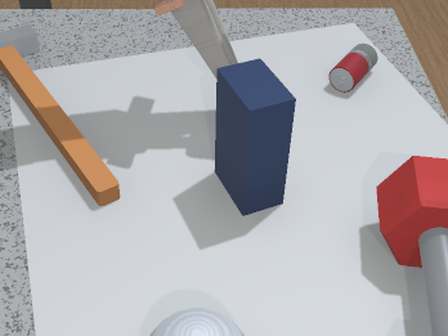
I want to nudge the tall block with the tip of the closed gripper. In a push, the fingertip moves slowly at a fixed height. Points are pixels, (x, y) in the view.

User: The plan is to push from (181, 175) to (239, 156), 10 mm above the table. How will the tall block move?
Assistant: It slides, and turns clockwise by about 40° (seen from above).
